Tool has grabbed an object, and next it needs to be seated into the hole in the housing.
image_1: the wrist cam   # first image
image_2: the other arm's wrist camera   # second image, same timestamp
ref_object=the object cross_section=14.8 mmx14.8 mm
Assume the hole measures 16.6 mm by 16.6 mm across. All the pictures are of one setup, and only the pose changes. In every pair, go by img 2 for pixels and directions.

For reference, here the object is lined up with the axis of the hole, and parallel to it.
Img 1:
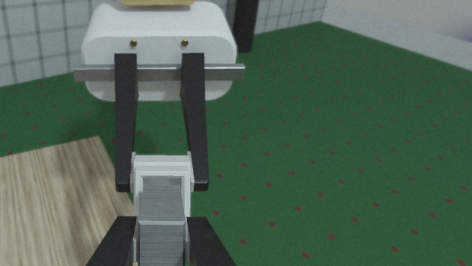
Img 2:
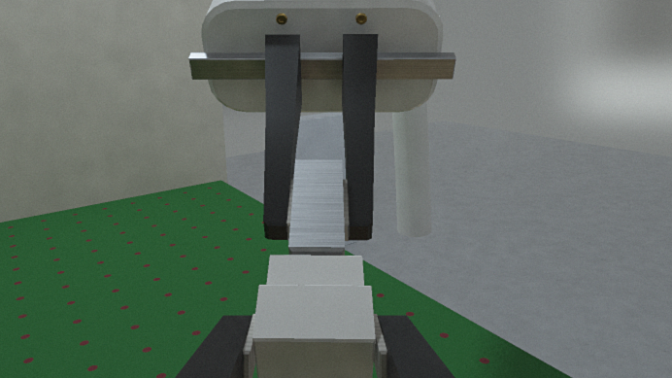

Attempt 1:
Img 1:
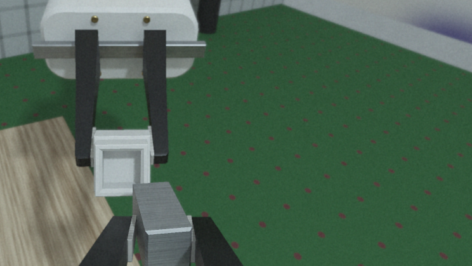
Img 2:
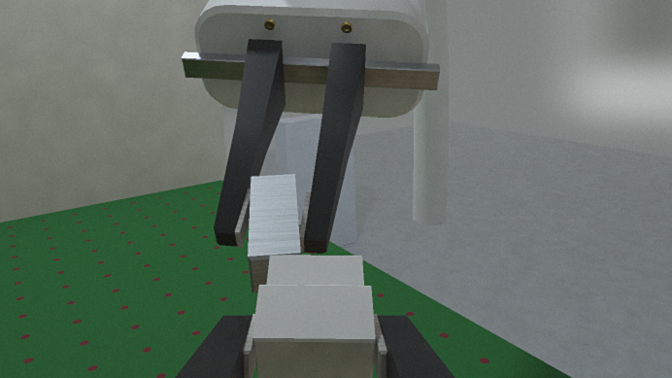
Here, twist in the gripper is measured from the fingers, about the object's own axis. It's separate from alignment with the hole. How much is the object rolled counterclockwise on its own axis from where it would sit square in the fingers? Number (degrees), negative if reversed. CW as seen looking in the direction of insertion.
-1
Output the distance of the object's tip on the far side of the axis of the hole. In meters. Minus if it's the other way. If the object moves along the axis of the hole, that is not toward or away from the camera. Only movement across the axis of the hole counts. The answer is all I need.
0.0099

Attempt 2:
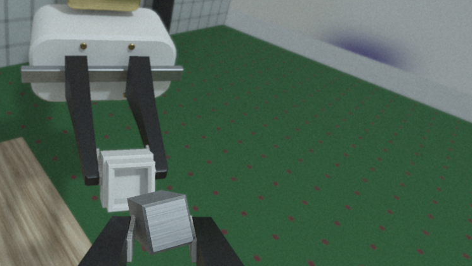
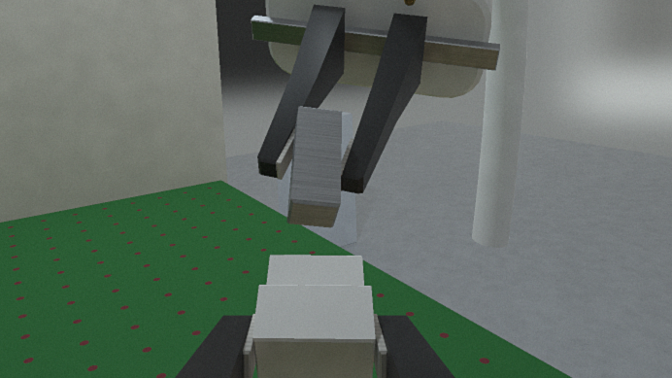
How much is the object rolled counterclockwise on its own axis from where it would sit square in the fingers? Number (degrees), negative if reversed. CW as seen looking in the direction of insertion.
12
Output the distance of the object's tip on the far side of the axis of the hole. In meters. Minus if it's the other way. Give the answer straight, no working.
0.0024

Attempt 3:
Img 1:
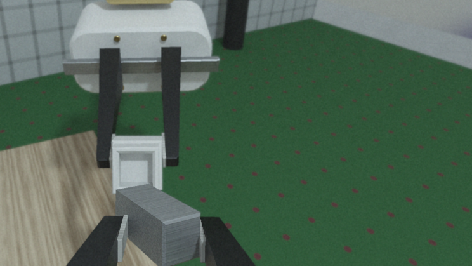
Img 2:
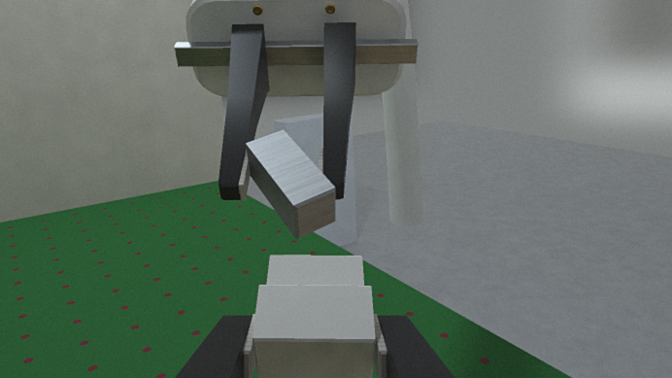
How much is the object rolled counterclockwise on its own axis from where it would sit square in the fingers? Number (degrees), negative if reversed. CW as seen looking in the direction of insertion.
0
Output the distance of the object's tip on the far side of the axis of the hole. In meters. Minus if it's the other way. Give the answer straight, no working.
0.0055

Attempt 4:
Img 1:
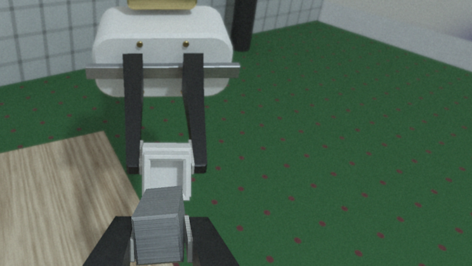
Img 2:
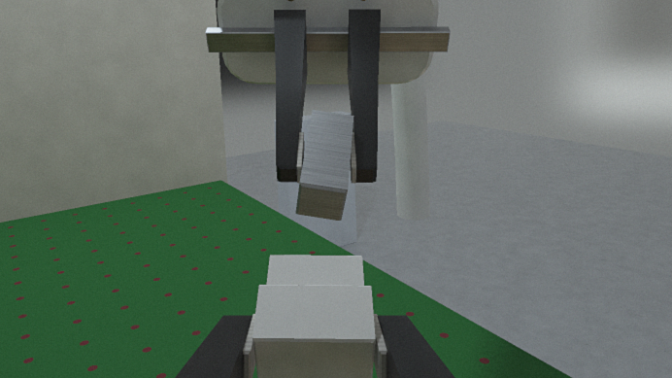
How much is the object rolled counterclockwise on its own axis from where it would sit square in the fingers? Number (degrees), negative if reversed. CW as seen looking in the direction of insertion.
7
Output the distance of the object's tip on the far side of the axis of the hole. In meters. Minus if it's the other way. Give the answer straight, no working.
0.0019

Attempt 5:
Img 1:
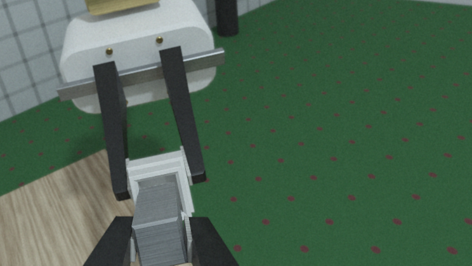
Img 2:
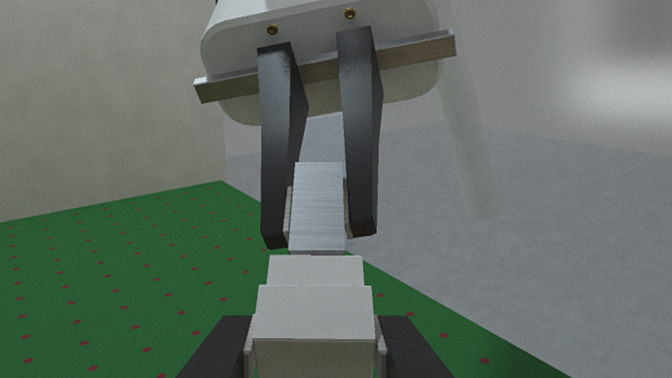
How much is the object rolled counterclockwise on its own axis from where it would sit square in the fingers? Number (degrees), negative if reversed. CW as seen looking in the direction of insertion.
12
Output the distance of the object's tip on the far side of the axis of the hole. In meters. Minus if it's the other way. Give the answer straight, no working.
0.0003
